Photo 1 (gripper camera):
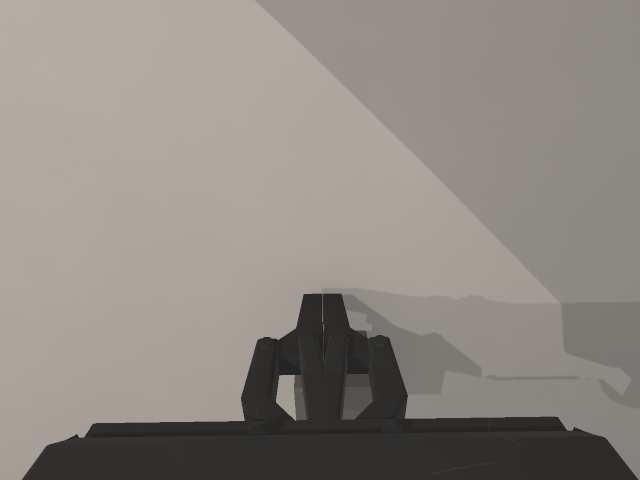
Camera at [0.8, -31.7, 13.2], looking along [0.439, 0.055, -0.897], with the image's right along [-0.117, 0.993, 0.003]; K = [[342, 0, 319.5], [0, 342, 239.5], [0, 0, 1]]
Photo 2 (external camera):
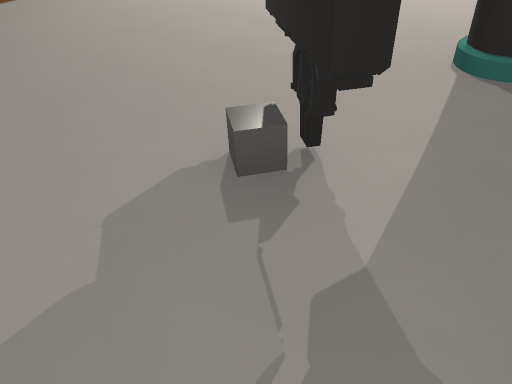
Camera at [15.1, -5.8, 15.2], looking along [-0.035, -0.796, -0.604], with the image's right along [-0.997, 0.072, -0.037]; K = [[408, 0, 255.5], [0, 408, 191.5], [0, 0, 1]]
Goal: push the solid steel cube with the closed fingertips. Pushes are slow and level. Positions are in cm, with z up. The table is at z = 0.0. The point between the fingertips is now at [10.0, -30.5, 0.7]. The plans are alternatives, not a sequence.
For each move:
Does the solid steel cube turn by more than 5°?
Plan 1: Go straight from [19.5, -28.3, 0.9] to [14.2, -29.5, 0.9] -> No
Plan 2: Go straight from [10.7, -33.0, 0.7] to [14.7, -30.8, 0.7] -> Yes
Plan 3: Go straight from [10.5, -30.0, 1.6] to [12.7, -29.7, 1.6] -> No
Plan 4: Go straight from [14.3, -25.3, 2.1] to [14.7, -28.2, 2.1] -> Yes
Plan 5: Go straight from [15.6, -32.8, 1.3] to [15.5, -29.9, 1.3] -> Yes
